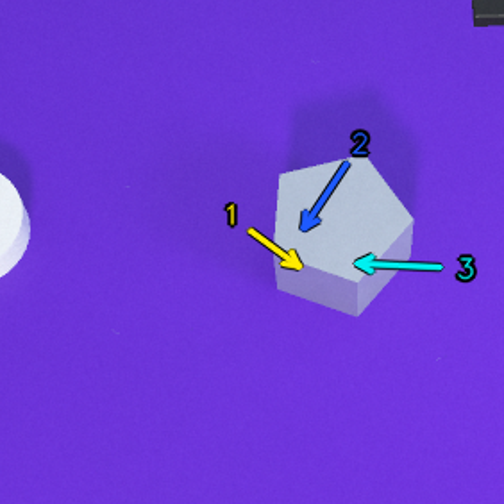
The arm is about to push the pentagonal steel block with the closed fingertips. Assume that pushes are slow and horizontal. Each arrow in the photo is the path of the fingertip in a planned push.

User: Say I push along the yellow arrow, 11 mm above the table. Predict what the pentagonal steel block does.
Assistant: It slides, and turns counterclockwise by about 25° (seen from above).
